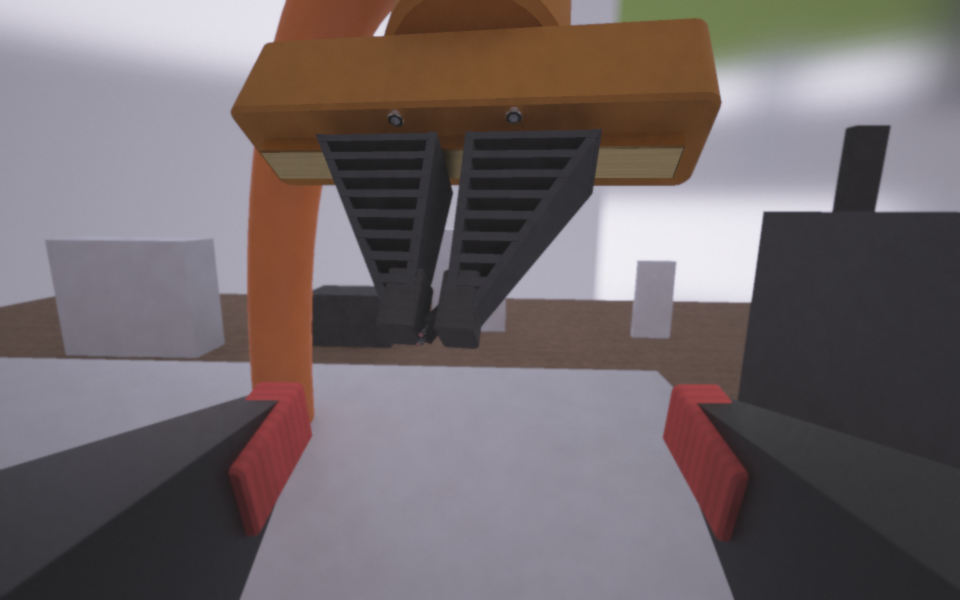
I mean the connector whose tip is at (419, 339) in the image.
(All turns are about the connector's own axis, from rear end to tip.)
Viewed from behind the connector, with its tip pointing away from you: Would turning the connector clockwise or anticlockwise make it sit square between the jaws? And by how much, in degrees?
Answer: 18 degrees clockwise
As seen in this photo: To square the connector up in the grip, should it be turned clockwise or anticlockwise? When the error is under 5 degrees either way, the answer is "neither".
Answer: anticlockwise
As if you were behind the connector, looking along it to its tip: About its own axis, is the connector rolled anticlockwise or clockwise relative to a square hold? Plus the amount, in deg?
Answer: 18 degrees anticlockwise
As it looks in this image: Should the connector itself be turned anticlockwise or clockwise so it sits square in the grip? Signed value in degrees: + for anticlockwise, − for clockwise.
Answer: 18
